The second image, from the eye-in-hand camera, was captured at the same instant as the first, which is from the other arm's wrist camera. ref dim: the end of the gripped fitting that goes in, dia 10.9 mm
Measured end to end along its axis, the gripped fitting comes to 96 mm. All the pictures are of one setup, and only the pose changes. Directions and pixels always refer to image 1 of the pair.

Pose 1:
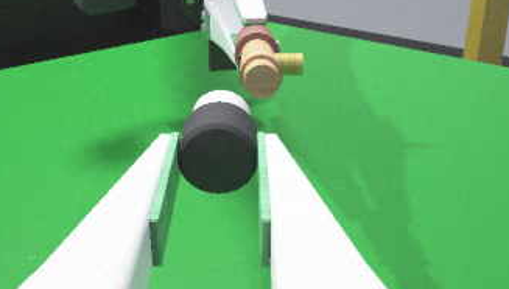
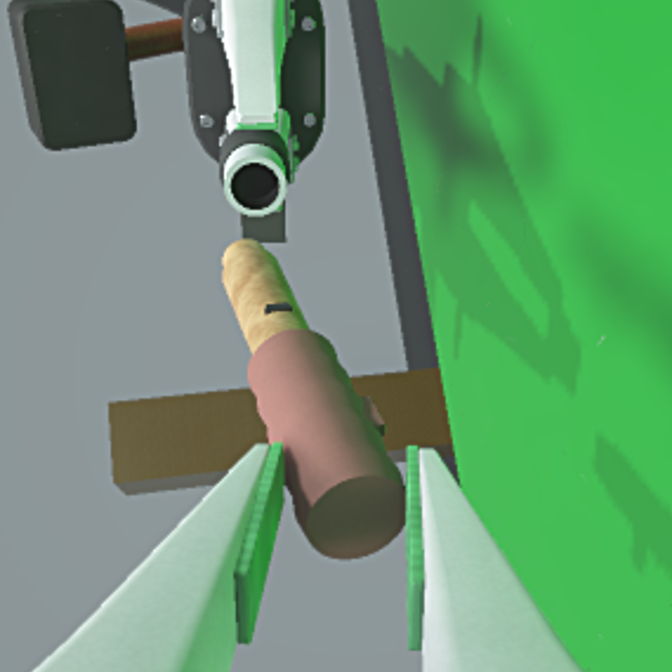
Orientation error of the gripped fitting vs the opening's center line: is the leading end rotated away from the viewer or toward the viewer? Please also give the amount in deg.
toward, 10°
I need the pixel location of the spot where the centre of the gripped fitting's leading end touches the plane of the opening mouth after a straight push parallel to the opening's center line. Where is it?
(263, 106)
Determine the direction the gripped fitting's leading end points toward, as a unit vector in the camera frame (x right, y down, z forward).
[0.00, 0.21, -0.98]
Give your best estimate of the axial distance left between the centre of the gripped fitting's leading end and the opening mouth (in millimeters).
18.2 mm

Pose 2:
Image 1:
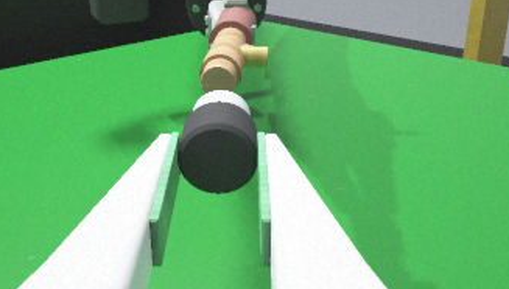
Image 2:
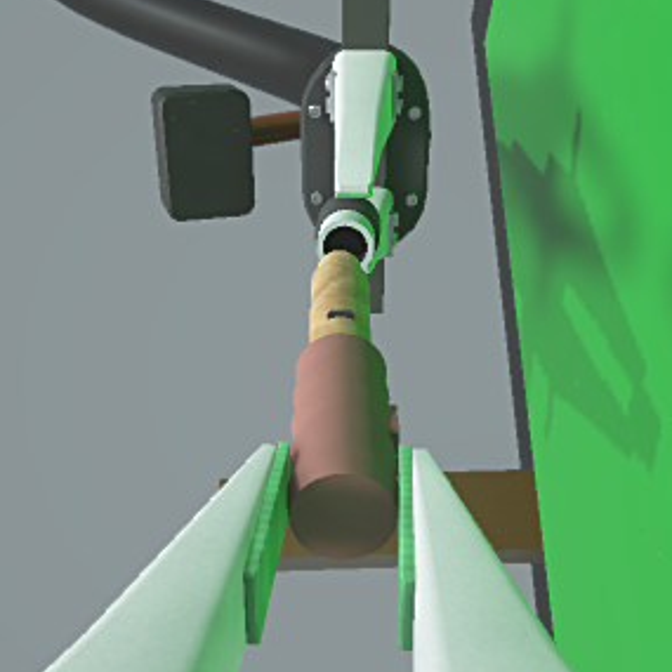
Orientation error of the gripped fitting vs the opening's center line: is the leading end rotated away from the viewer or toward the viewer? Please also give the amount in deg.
toward, 3°
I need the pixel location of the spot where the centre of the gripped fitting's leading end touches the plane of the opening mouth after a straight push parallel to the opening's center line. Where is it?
(213, 117)
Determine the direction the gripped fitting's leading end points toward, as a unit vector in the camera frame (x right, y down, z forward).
[-0.06, 0.32, -0.95]
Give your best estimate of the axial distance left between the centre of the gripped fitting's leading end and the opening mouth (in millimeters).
25.2 mm

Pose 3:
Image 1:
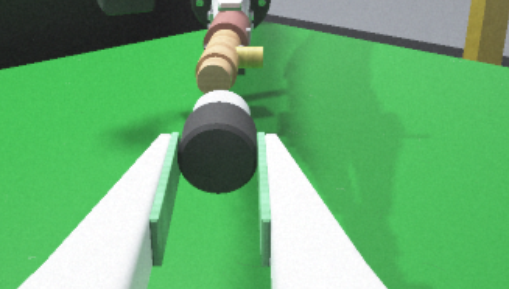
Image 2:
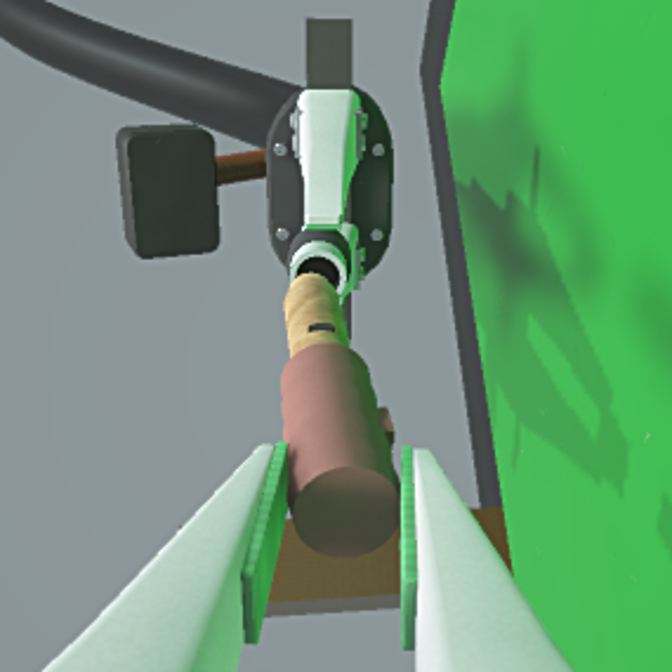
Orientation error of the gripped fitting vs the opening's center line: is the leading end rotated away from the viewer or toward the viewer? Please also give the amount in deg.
toward, 5°
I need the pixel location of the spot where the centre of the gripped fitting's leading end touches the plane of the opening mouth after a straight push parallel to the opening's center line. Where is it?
(209, 113)
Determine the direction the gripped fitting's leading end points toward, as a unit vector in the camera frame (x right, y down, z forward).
[-0.04, 0.29, -0.96]
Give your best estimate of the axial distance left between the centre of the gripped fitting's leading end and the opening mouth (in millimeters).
24.0 mm

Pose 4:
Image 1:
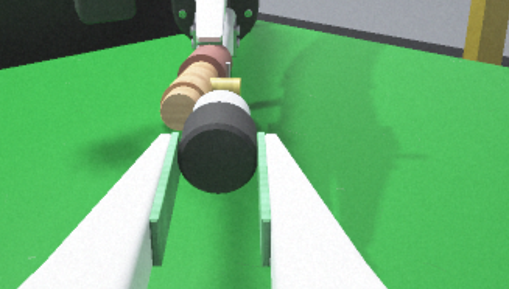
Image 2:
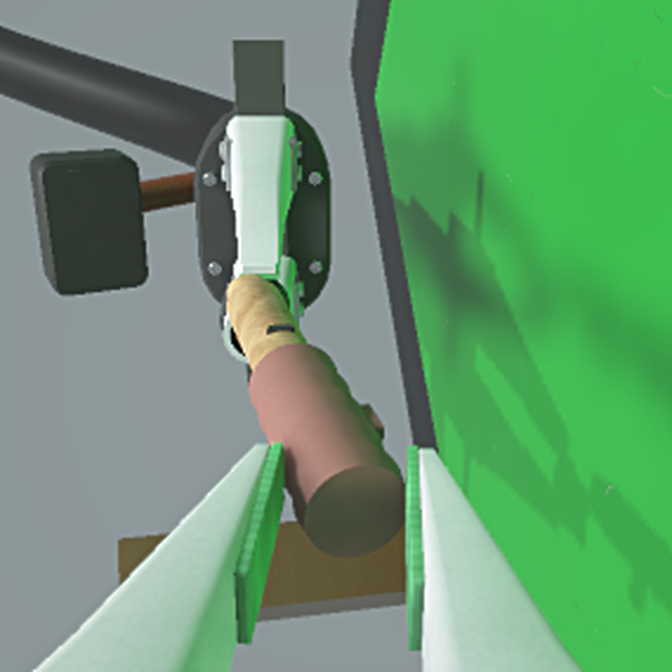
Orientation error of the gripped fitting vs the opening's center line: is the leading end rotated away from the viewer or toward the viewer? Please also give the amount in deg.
toward, 11°
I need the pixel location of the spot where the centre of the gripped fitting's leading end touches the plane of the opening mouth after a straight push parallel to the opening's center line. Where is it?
(179, 114)
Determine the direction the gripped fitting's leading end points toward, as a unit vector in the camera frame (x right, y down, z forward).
[-0.04, 0.19, -0.98]
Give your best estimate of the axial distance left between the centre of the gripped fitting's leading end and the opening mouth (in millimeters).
1.2 mm

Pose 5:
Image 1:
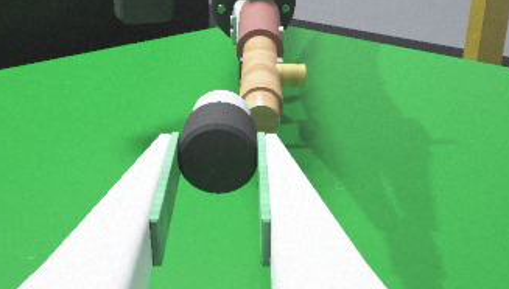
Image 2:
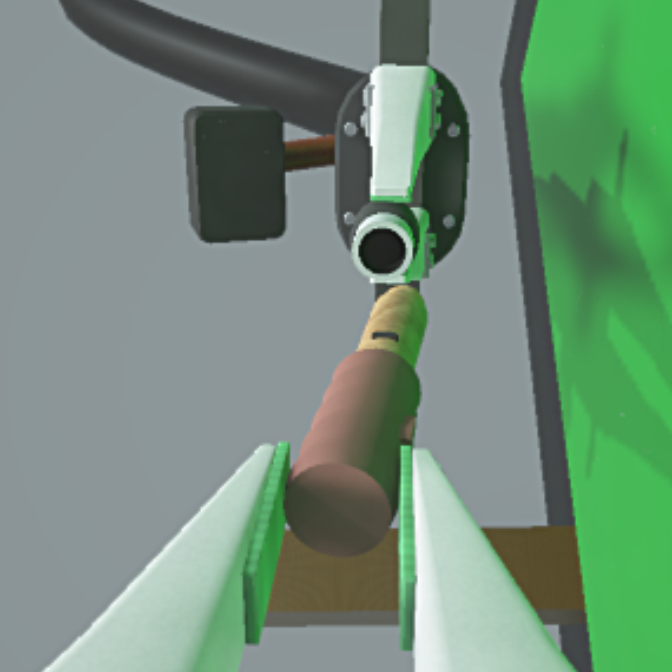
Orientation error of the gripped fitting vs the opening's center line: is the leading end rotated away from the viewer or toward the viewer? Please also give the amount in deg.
away, 4°
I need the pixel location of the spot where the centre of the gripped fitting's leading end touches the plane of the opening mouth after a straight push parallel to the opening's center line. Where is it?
(262, 137)
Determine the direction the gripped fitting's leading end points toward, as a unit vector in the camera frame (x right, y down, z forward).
[-0.02, 0.45, -0.89]
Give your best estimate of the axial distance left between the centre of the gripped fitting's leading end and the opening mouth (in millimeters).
10.4 mm
